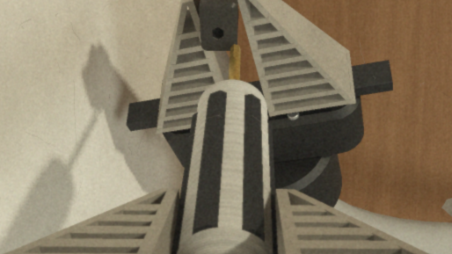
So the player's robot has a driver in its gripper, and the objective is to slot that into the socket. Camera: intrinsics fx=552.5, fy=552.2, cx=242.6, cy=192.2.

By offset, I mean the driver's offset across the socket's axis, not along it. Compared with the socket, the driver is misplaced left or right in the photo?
Right

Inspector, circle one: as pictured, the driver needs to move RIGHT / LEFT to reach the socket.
Left

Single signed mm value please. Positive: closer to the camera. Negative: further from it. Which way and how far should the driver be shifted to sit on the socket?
3.6

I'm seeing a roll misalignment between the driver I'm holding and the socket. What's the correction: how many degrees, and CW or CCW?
15.1° CW
